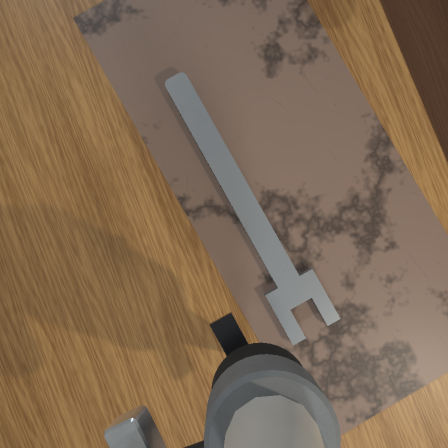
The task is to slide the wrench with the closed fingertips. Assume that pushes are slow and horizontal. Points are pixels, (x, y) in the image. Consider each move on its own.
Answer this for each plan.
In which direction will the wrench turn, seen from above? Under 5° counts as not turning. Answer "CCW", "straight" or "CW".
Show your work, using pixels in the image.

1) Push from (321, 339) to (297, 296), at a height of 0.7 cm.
Center of mass: (250, 214)
The line of the push goes through the center of mass.
That leaves almost no lever to turn it.
Answer: straight

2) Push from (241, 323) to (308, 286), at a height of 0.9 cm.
Center of mass: (250, 214)
Looking along the push, its line passes 8.7 cm right of the center of mass.
Pushing on the right turns it counterclockwise.
Answer: CCW
